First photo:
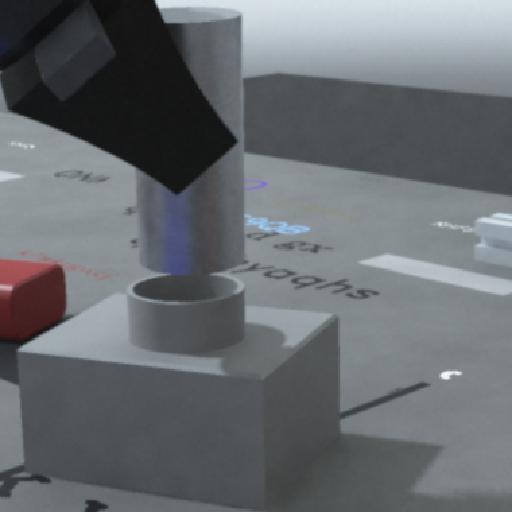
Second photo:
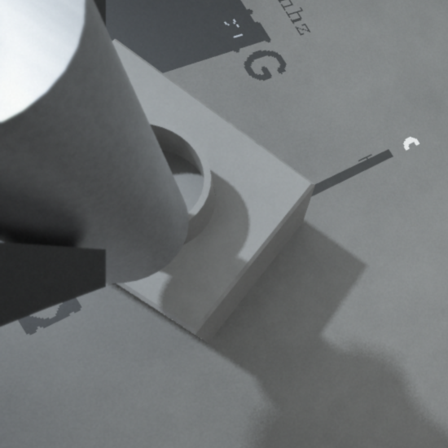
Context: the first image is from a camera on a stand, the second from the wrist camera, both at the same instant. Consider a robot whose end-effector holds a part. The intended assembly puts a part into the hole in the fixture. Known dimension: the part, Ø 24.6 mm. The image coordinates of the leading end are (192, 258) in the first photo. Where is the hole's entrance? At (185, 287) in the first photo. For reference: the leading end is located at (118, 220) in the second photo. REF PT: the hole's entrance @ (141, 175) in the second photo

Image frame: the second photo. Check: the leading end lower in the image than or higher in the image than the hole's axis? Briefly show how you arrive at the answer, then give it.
Leading end at (118, 220), hole at (141, 175)
Gap along the axis ≈ 10.8 mm
Pushed straight in, it lands at (133, 237)
Its miss has a component of 62.6 px down in the image
Scale that way ≈ 4.31 px/mm
Offset = 62.6 / 4.31 = 14.5 mm
Answer: Lower

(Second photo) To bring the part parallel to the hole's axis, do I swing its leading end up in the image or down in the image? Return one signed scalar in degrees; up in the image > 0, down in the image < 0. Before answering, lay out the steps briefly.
Leading end at (118, 220)
30 mm back along its center line: (47, 150)
If it were straight, that would be at (48, 139)
The difference has a component of 10.5 px down in the image
At about 7.33 px/mm, that's 10.5 / 7.33 = 1.4 mm
Its back end leans asin(1.4 / 30) = 3° that way, so its leading end points up in the image
Answer: -3

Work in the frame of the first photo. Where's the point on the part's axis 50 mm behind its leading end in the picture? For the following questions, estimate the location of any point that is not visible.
(186, 41)

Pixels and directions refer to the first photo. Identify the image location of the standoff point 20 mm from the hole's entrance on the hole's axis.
(182, 206)

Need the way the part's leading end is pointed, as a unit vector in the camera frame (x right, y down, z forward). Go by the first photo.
[0.03, 0.95, 0.30]

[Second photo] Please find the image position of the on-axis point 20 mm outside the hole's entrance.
(114, 126)

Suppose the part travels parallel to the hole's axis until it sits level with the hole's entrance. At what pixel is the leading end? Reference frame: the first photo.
(193, 303)
